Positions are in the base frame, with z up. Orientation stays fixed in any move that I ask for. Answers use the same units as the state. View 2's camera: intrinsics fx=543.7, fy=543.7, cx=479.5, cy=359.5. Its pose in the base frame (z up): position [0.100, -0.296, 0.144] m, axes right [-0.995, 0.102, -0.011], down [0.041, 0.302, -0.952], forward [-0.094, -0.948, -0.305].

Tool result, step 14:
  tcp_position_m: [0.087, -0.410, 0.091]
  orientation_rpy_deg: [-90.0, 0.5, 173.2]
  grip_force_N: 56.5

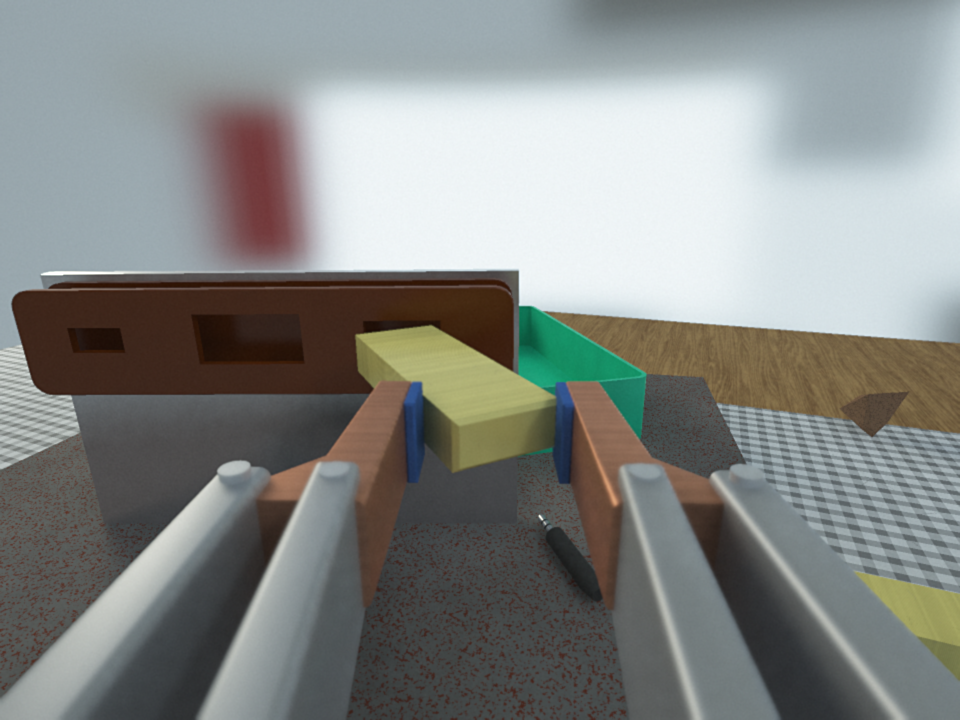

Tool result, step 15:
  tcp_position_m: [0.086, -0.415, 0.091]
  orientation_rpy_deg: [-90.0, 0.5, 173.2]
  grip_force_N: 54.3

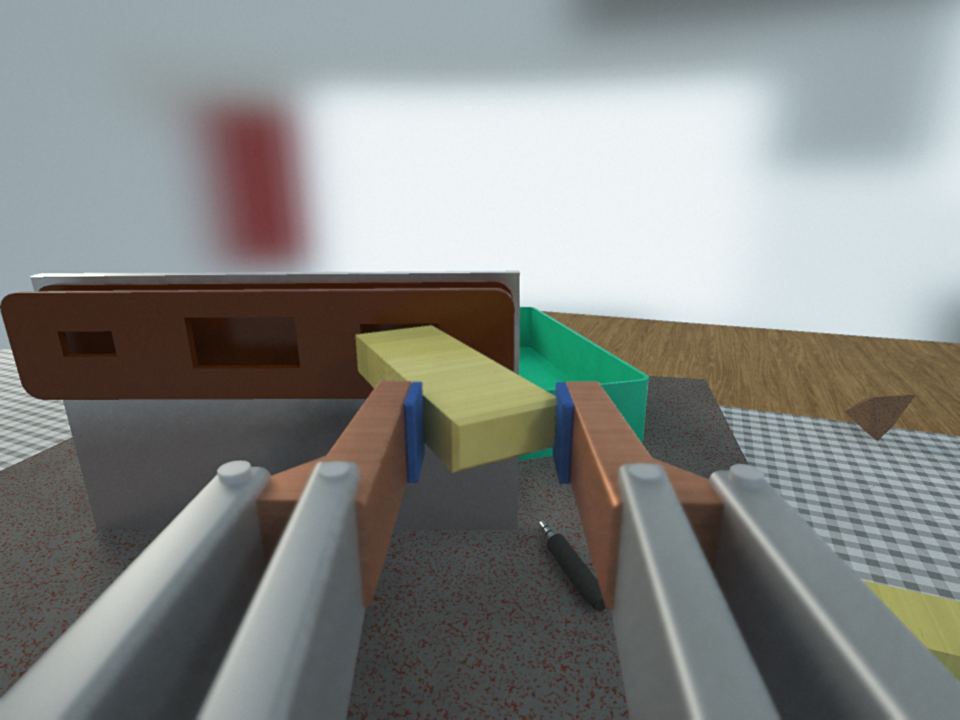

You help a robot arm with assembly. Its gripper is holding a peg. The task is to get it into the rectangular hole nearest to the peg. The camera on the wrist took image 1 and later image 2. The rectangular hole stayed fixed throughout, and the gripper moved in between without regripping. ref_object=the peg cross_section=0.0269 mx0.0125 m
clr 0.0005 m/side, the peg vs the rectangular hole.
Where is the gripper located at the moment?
[0.086, -0.415, 0.091]
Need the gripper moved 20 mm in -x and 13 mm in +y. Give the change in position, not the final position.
[-0.020, 0.013, 0.000]
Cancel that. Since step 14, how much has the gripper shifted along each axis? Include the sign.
[-0.001, -0.005, 0.000]
